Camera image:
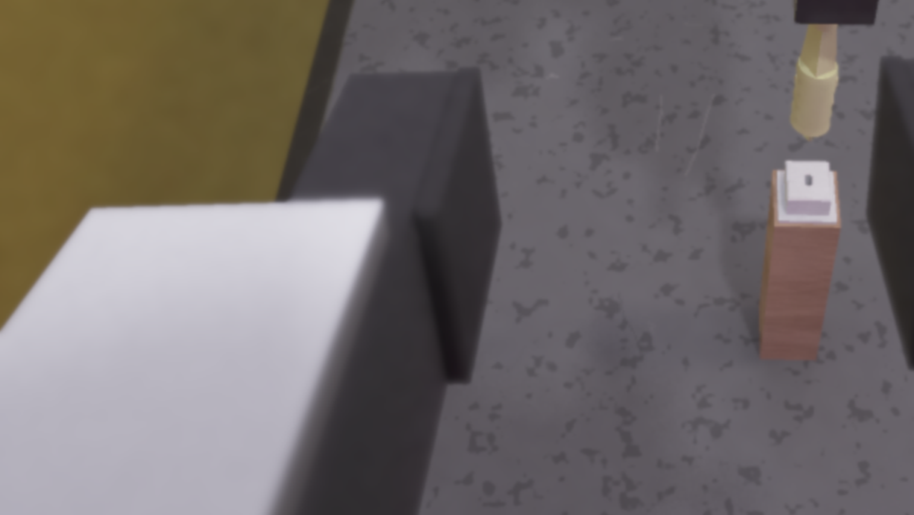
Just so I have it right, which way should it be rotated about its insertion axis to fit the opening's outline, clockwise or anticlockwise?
Clockwise
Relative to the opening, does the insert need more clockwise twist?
Yes.
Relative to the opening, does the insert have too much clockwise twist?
No.
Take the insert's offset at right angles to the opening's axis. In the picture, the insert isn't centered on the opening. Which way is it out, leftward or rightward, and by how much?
Leftward, 1.8 mm
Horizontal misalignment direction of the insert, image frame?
left
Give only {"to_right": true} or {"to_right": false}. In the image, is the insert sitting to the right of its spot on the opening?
{"to_right": false}
